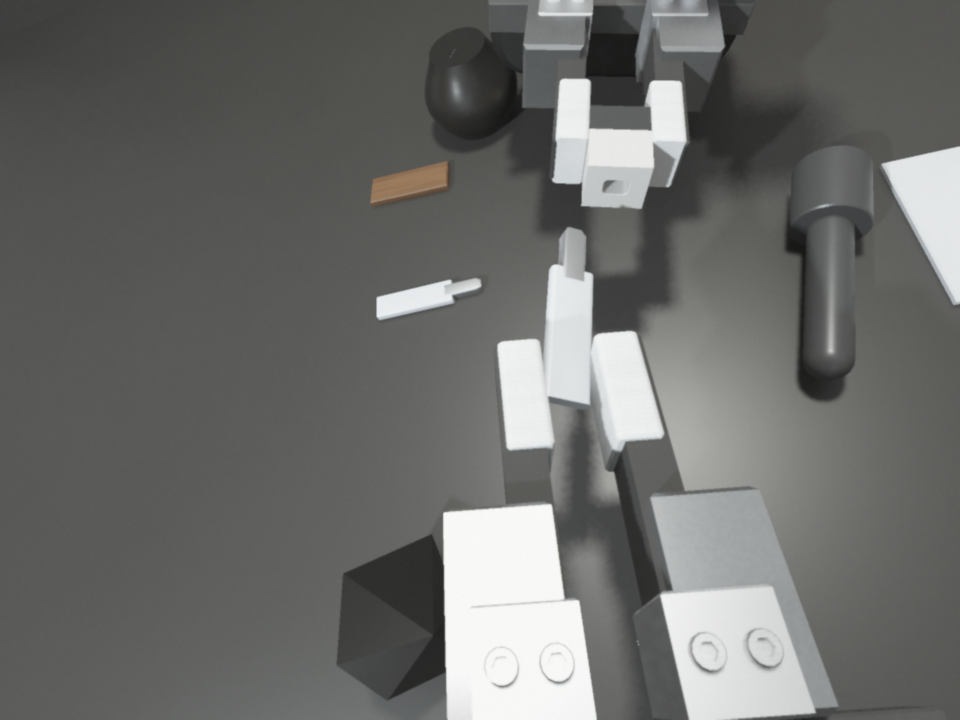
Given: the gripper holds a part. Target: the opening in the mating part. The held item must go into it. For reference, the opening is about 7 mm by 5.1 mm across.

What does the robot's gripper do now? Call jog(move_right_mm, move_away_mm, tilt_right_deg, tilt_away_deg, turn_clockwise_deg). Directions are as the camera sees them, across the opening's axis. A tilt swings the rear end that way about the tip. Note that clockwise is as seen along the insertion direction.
jog(10.9, 5.1, 0, 0, -18)
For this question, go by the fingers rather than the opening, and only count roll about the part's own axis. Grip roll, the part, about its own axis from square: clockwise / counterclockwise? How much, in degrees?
Clockwise, 17°
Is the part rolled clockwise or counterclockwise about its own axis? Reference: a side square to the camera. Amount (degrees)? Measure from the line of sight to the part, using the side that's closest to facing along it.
Clockwise, 22°
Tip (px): (573, 232)
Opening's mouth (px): (615, 187)
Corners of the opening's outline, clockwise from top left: (604, 180), (630, 181), (626, 195), (601, 193)
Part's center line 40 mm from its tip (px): (566, 371)
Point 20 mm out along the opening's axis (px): (615, 244)
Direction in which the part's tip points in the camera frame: [0.12, -0.89, 0.44]
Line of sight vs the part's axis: 50°
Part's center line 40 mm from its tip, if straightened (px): (566, 371)
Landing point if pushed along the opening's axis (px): (575, 175)
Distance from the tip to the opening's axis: 12 mm
